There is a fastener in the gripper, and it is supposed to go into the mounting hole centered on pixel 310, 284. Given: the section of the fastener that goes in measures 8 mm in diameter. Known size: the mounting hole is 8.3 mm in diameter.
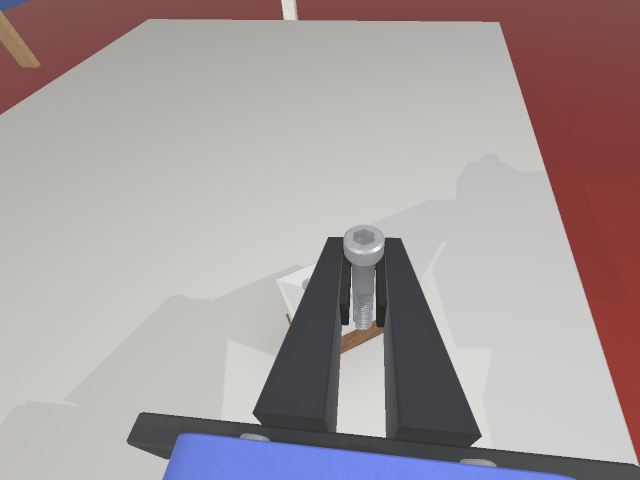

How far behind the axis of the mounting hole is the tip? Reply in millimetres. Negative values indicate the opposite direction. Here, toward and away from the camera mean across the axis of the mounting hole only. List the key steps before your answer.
Tip at [362, 322], mounting hole at [310, 284]
Gap along the axis ≈ 0.2 mm
Pushed straight in, it lands at [362, 322]
Its miss has a component of 45.1 px toward the viewer
Scale that way ≈ 1.92 px/mm
Offset = 45.1 / 1.92 = 23.5 mm
Answer: -23.5
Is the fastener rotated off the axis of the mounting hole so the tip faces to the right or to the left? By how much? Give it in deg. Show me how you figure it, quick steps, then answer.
Tip at [362, 322]
50 mm back along its center line: [363, 238]
If it were straight, that would be at [359, 238]
The difference has a component of 4.4 px to the right
At about 3.33 px/mm, that's 4.4 / 3.33 = 1.3 mm
Its rear end leans asin(1.3 / 50) = 1° that way, so its tip points to the left
Answer: 1° left
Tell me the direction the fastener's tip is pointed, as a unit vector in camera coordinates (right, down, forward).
[0.09, 0.70, 0.71]
